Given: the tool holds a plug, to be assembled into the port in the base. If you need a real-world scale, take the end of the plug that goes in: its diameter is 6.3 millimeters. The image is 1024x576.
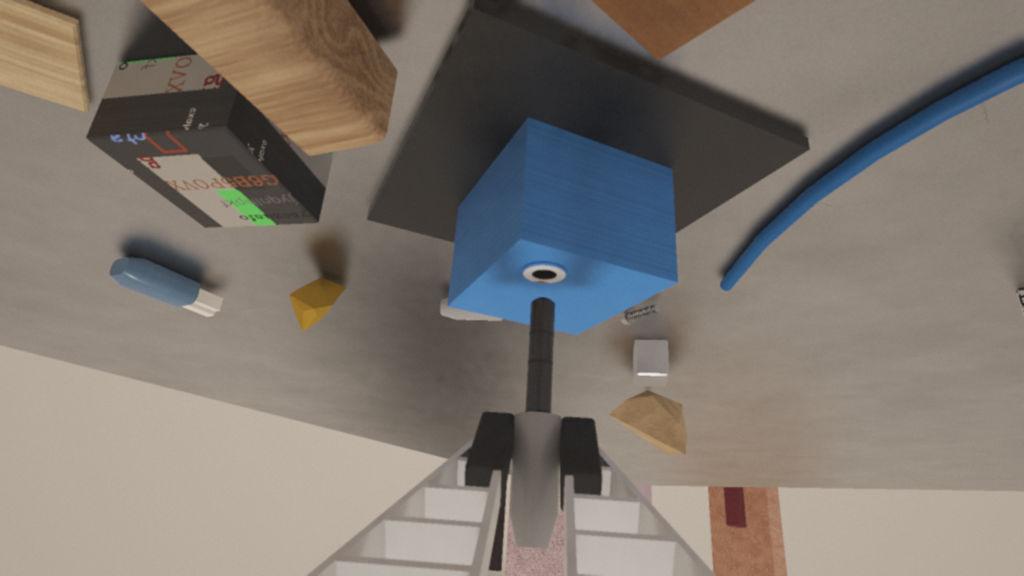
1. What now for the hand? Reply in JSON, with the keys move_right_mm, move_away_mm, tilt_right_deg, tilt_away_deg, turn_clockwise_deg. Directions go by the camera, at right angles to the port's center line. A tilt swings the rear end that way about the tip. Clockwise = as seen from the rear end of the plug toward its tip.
{"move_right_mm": 0.0, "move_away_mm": 0.1, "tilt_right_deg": 0, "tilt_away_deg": 0, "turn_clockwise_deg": 0}

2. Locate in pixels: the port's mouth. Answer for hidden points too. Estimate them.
[544, 274]

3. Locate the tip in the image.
[543, 300]

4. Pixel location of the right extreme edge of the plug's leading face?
[551, 300]

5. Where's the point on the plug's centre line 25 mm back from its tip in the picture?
[538, 395]

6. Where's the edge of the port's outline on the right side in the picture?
[557, 275]

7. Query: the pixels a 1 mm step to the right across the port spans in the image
3.8

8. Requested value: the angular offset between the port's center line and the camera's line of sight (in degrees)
65

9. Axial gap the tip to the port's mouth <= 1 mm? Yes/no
no

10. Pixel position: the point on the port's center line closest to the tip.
[543, 300]

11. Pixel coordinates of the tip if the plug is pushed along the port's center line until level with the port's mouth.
[544, 274]
